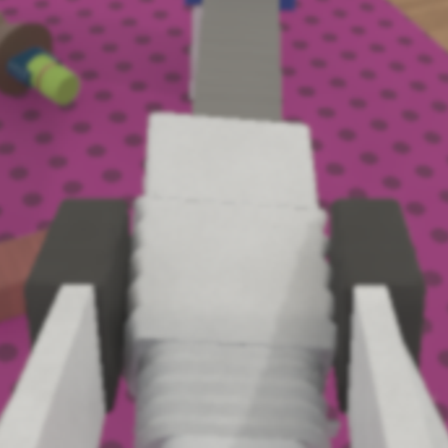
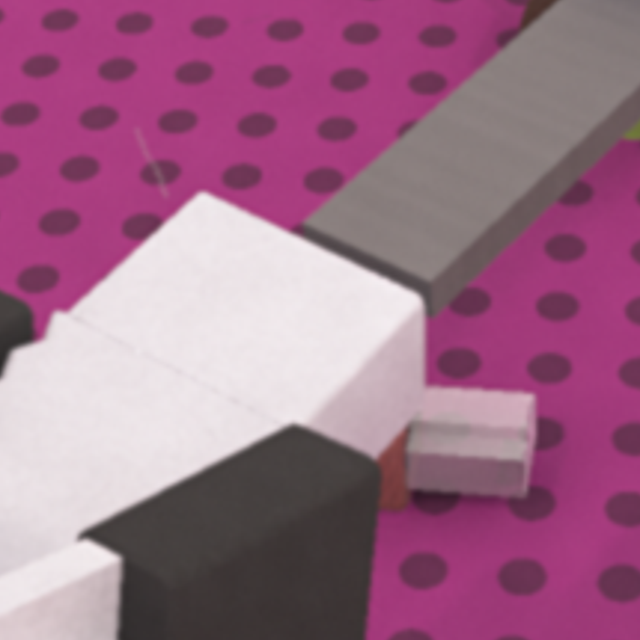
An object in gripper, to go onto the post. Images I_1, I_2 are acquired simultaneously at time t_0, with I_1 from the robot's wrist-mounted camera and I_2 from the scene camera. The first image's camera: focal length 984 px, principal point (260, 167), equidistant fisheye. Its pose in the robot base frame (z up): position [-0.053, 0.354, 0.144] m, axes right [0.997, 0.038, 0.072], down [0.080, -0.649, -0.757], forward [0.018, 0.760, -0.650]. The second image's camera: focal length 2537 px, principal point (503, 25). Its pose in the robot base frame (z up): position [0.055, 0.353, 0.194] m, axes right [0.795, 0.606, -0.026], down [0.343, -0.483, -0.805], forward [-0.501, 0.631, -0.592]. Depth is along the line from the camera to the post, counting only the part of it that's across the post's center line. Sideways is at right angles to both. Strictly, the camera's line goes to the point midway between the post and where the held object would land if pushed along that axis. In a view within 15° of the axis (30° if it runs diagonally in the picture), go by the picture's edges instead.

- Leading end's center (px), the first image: (225, 153)
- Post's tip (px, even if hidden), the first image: (236, 131)
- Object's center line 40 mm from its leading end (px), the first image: (230, 375)
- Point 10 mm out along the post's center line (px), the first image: (235, 175)
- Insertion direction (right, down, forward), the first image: [0.00, -0.65, 0.76]
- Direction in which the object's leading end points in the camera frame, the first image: [-0.04, -0.67, 0.74]
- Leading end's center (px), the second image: (312, 298)
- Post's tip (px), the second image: (367, 270)
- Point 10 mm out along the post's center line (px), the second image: (292, 338)
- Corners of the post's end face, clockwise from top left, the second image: (302, 222), (430, 282), (432, 318), (306, 259)
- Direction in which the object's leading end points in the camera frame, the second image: [0.54, -0.52, 0.66]
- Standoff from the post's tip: 5 mm
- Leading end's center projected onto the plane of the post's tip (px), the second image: (352, 262)
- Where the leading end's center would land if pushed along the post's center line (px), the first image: (226, 130)
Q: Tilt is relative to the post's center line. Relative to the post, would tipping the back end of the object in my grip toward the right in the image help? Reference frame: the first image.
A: No
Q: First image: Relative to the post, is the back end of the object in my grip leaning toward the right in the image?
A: Yes
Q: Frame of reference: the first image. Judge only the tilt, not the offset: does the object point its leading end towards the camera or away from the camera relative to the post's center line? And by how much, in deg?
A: Towards, 1°
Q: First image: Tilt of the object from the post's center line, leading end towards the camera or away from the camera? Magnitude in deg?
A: Towards, 1°
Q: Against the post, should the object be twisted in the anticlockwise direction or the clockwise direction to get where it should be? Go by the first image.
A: anticlockwise
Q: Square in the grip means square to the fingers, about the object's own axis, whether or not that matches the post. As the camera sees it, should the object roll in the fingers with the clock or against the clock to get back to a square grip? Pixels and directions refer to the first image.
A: against the clock
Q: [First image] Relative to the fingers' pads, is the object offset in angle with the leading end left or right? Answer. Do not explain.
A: Left
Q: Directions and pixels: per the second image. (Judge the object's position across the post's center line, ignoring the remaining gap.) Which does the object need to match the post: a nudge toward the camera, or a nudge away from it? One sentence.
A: It needs a nudge toward the camera.
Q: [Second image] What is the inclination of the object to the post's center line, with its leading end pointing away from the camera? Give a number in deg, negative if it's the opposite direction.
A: +1
